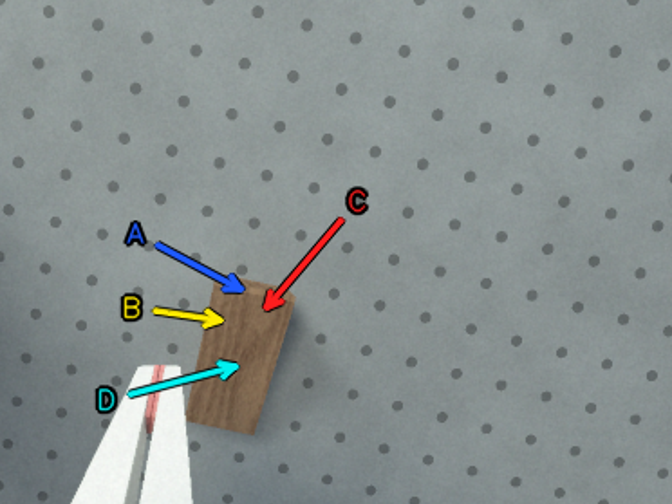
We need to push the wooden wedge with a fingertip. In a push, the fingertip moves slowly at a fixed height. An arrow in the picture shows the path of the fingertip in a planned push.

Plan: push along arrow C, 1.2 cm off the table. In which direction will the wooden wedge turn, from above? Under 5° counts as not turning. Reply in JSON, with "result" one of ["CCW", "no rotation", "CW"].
{"result": "no rotation"}
